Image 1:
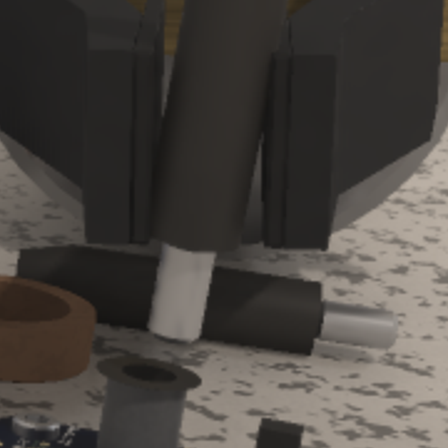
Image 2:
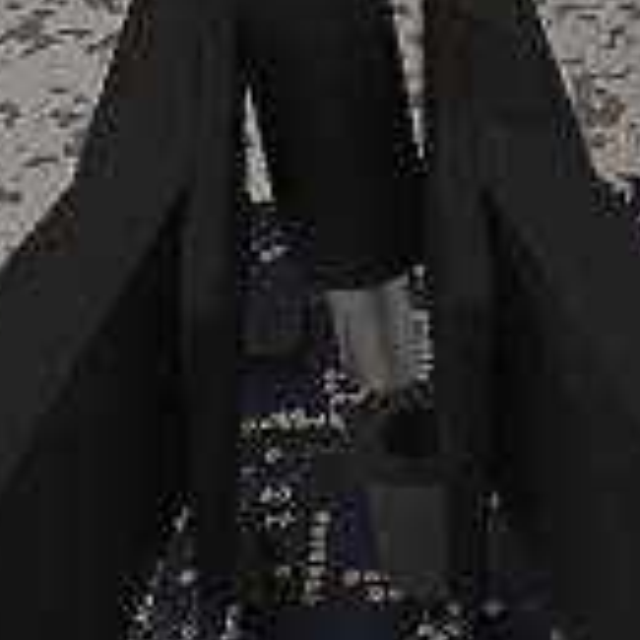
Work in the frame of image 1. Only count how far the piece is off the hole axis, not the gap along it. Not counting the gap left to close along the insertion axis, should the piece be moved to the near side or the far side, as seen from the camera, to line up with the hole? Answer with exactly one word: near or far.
far

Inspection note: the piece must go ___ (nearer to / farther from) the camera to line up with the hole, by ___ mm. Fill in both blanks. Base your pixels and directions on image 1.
Farther from, 1.0 mm

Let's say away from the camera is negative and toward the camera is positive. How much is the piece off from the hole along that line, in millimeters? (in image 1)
+1.0 mm

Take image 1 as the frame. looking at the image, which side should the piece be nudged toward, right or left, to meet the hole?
left
